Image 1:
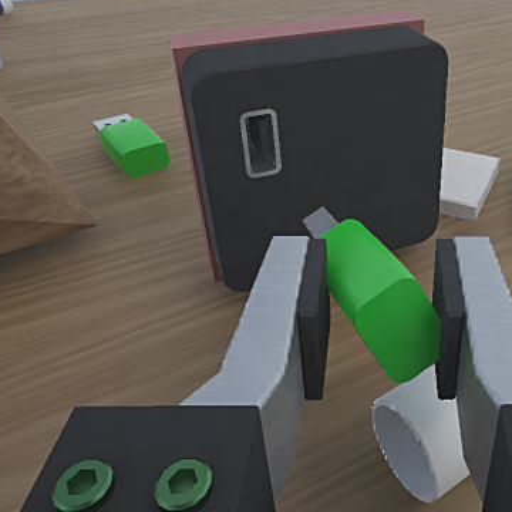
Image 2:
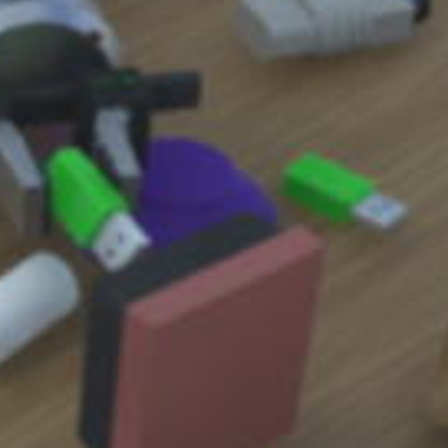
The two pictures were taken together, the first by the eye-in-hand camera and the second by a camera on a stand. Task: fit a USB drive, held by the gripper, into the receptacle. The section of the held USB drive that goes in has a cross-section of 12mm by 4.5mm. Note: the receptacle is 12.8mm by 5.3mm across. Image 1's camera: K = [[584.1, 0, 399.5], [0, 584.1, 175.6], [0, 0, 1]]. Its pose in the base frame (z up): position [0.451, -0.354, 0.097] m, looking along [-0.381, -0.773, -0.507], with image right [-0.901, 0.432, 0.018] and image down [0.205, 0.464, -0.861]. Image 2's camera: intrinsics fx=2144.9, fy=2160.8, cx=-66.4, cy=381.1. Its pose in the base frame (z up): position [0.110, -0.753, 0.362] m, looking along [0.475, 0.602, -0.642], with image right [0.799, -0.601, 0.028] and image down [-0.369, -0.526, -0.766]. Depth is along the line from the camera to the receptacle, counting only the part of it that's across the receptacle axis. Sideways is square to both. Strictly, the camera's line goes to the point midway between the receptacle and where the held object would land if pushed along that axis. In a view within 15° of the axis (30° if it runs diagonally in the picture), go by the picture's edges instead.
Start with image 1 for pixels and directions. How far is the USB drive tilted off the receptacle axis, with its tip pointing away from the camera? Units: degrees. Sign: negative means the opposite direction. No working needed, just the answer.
14.2
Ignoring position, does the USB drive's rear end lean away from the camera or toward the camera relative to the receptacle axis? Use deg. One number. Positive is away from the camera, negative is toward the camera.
-14.2
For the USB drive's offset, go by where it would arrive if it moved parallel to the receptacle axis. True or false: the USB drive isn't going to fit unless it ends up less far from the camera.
True
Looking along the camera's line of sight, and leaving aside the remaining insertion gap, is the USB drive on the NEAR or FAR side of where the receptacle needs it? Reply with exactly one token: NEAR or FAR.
FAR
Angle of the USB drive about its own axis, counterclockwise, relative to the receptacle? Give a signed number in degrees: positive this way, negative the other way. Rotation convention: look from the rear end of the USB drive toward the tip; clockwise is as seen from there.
22.9
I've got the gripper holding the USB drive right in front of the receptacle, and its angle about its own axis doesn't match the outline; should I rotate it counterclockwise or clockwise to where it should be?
Rotate it 22.9° clockwise.
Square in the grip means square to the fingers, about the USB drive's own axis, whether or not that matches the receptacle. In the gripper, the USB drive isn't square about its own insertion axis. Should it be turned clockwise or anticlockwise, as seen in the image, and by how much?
clockwise, 29.1°
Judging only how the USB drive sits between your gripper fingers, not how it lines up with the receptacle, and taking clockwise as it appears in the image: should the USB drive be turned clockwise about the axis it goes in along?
Yes
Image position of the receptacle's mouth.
[261, 144]
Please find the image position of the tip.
[328, 238]
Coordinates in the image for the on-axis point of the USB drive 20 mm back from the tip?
[365, 284]
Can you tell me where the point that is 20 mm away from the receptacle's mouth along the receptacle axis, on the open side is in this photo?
[290, 192]
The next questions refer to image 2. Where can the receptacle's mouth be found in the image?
[215, 271]
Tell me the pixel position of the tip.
[133, 260]
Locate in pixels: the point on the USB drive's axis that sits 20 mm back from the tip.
[89, 207]
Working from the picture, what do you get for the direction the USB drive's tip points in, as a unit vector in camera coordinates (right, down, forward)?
[0.54, 0.71, -0.44]
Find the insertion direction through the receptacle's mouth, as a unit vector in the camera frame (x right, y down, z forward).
[0.60, 0.53, -0.60]
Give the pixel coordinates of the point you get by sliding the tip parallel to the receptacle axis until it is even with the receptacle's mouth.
[196, 307]
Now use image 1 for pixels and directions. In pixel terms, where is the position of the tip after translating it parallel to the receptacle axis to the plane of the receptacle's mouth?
[290, 177]
